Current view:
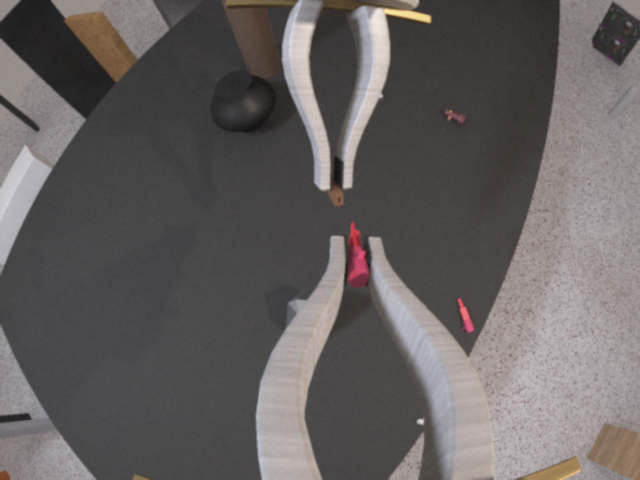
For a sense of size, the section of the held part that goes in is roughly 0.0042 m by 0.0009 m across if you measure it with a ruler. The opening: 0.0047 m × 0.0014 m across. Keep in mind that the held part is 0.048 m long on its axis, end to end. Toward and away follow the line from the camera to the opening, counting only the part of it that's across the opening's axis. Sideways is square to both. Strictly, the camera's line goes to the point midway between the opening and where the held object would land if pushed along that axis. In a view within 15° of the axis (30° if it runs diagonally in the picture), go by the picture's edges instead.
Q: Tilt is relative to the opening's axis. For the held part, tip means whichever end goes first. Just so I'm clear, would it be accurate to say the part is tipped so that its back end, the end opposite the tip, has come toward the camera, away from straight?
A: Yes
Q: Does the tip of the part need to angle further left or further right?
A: Further left
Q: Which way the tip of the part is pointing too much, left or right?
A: It points too much to the right.
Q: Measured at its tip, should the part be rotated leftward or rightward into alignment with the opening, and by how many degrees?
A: Leftward, 12°
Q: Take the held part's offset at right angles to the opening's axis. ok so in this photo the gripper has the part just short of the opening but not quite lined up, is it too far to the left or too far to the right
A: too far to the left
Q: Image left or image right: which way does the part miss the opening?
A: Image left
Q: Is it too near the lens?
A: Yes
